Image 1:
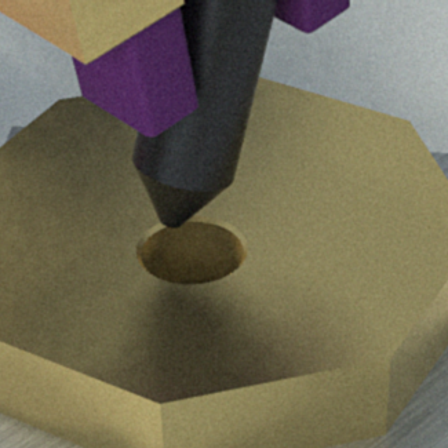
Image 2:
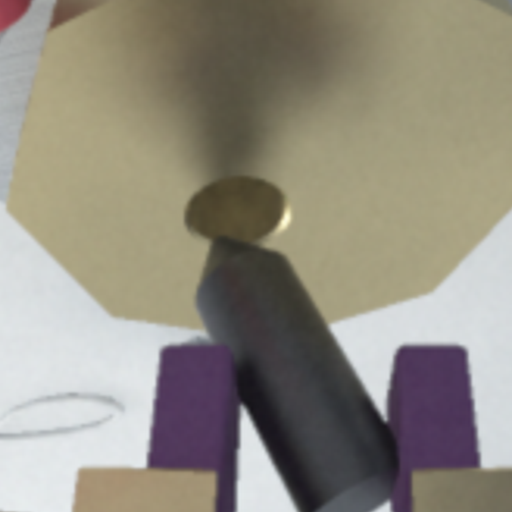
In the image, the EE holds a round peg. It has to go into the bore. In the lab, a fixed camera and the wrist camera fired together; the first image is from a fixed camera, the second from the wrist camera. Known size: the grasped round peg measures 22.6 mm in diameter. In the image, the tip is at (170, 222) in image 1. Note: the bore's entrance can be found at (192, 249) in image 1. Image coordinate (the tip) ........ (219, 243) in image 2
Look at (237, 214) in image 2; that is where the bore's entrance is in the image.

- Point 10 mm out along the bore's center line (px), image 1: (190, 213)
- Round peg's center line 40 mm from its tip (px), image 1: (209, 52)
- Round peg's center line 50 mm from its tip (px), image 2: (320, 427)
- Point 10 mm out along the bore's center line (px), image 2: (241, 247)
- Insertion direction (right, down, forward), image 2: [-0.15, -0.84, 0.52]
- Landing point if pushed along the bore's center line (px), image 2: (217, 213)
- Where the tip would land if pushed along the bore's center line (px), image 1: (172, 255)
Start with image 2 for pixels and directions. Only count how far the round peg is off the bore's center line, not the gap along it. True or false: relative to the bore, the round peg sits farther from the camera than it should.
False
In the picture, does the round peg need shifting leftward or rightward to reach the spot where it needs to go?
It needs shifting rightward.
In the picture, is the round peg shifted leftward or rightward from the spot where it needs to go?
It's shifted leftward.
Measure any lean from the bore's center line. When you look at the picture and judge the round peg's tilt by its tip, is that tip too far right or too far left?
The tip is too far left.
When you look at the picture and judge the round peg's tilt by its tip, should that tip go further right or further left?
The tip should go further right.
